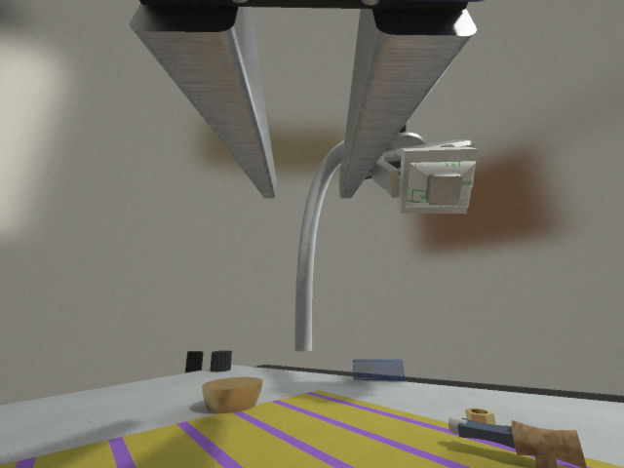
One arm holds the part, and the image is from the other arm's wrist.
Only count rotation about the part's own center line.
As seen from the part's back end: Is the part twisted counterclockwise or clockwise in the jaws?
Counterclockwise
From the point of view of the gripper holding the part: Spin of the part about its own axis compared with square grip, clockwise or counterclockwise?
Counterclockwise
